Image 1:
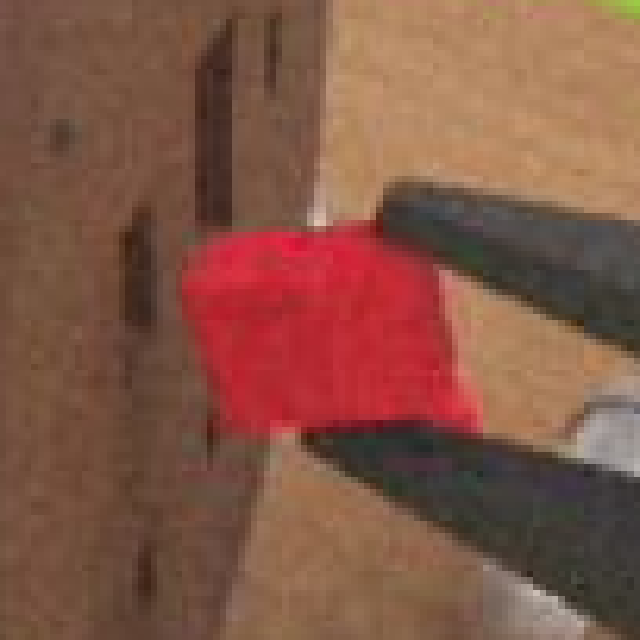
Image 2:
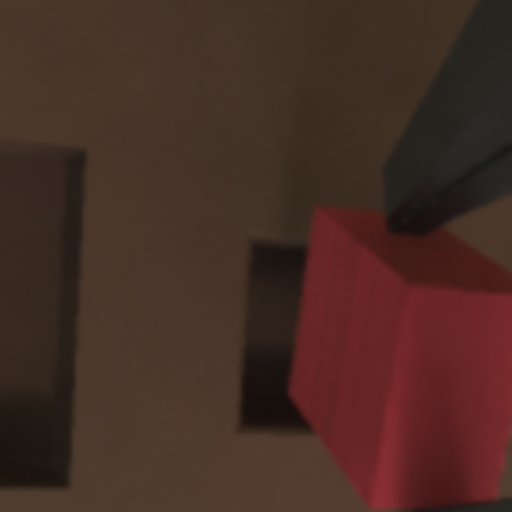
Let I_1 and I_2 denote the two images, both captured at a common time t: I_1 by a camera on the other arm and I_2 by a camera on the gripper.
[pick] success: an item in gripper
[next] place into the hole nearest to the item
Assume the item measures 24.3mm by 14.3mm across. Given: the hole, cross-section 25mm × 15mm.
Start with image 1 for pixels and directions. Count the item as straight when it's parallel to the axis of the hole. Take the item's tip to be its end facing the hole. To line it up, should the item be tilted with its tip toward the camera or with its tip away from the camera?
Tilt it 8° with its tip toward the camera.
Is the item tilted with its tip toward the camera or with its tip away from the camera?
It's tilted 8° with its tip away from the camera.
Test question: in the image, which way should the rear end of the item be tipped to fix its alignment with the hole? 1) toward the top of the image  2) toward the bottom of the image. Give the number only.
2
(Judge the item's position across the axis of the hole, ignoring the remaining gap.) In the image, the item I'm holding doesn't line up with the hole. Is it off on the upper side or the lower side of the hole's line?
lower
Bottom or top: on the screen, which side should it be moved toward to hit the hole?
top
